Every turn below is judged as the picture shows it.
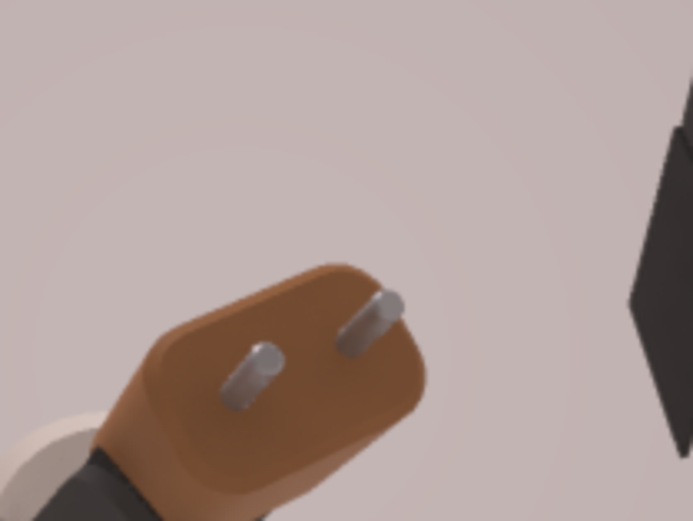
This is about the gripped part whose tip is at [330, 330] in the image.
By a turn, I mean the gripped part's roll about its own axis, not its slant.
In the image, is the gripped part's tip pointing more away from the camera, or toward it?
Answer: toward
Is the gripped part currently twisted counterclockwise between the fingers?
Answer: no
